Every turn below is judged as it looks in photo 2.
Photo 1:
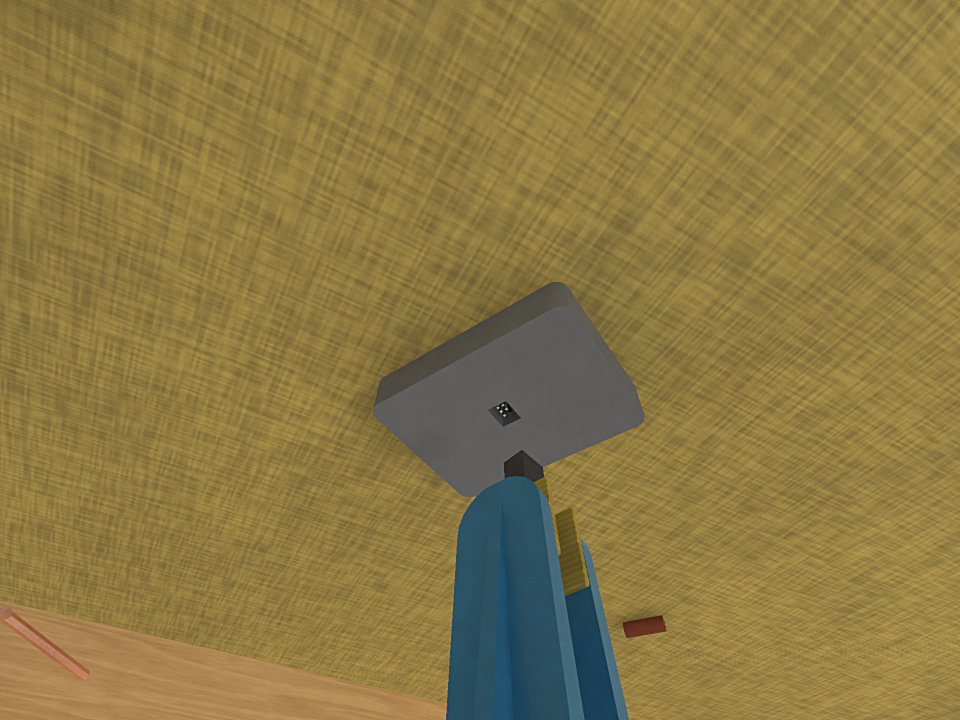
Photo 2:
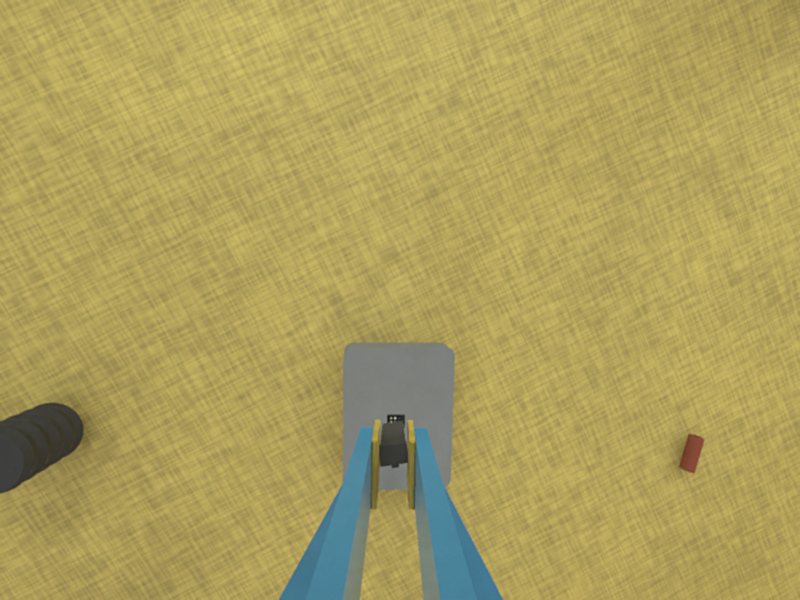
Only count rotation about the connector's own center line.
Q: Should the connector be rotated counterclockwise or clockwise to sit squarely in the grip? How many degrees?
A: Clockwise, 9°
